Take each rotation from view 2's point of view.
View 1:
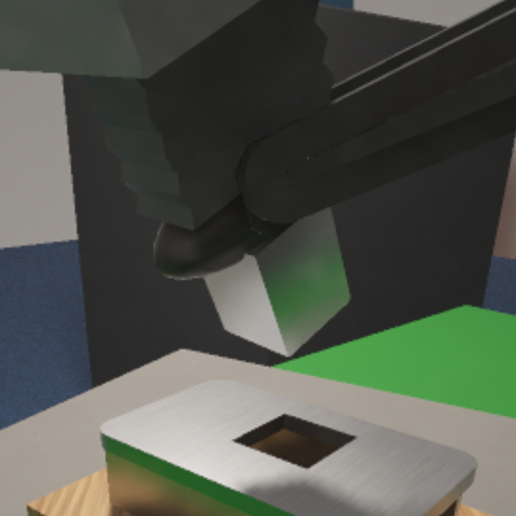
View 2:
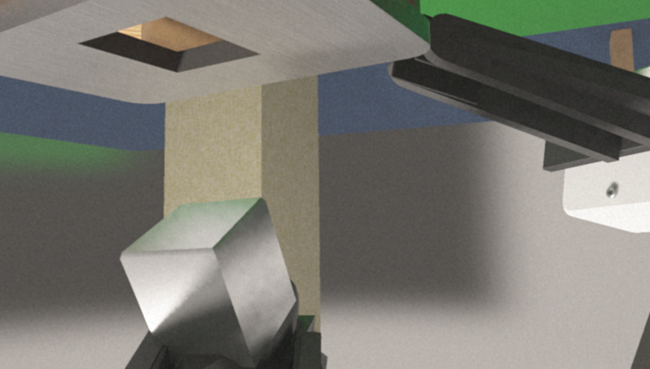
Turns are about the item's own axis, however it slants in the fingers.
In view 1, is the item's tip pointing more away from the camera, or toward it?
Away
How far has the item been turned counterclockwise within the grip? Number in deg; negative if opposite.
-19
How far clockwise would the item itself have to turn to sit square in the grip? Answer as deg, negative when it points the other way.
-19
